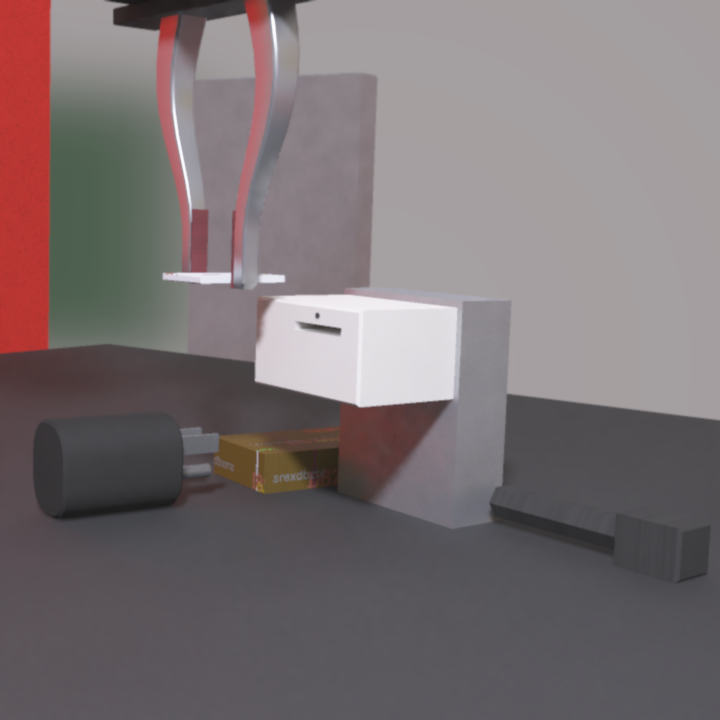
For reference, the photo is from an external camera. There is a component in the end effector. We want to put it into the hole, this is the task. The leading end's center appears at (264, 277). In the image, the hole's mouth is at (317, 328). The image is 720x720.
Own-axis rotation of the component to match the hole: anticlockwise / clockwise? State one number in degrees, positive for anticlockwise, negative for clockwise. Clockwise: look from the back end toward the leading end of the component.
-1

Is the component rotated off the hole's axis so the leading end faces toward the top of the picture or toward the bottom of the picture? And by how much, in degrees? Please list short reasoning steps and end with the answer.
Leading end at (264, 277)
30 mm back along its center line: (186, 278)
If it were straight, that would be at (186, 277)
The difference has a component of 0.7 px toward the bottom of the picture
At about 3.13 px/mm, that's 0.7 / 3.13 = 0.2 mm
Its back end leans asin(0.2 / 30) = 0° that way
Answer: 0°

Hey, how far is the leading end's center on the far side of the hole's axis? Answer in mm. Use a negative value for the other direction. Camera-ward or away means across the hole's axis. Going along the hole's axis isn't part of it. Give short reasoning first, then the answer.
Leading end at (264, 277), hole at (317, 328)
Gap along the axis ≈ 0.7 mm
Pushed straight in, it lands at (266, 277)
Its miss has a component of 50.3 px further from the camera
Scale that way ≈ 1.77 px/mm
Offset = 50.3 / 1.77 = 28.4 mm
Answer: +28.4

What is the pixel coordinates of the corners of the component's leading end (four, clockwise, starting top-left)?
(244, 272), (285, 275), (284, 282), (244, 278)

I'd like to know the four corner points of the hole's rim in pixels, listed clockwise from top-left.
(295, 320), (341, 328), (341, 337), (294, 329)

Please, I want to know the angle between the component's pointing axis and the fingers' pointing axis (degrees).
90°

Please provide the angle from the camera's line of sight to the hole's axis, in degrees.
53°

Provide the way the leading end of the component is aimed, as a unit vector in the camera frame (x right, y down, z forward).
[0.78, -0.05, 0.62]

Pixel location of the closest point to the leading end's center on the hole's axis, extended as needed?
(315, 328)
